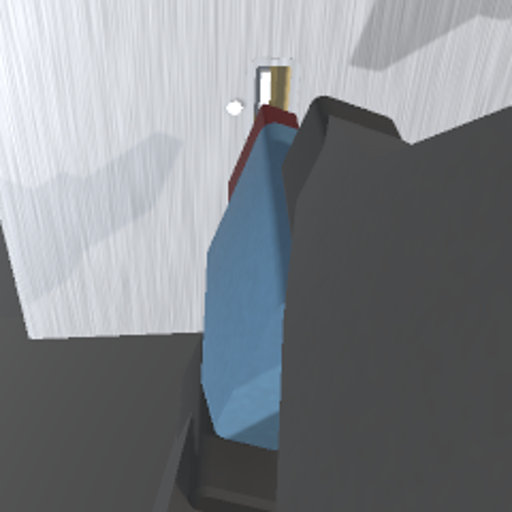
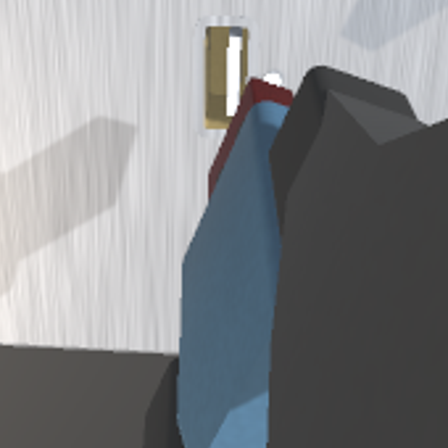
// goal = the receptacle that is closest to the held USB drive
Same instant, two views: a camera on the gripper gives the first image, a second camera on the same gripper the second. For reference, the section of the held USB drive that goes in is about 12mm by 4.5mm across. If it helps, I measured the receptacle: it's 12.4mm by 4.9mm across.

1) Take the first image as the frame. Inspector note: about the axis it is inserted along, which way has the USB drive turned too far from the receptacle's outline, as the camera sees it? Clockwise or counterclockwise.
clockwise

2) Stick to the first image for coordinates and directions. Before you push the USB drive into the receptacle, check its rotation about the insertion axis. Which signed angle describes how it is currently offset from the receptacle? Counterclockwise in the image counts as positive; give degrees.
-19.7°

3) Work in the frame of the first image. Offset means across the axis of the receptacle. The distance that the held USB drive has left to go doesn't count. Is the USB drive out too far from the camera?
No

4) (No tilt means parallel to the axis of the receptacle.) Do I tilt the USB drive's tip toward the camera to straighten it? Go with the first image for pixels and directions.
Yes.

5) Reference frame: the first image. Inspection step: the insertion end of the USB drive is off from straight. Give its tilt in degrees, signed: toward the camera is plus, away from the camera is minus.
-6.2°

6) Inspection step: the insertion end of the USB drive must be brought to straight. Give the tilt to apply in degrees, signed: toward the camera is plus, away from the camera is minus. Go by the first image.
6.2°

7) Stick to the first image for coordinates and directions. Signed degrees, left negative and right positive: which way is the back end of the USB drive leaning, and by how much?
-2.4°

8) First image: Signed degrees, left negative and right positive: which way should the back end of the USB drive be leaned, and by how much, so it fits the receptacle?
+2.4°

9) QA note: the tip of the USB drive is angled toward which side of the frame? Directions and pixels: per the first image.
Right

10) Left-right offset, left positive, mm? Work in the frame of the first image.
2.5 mm

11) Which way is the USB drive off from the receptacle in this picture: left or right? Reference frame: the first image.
left
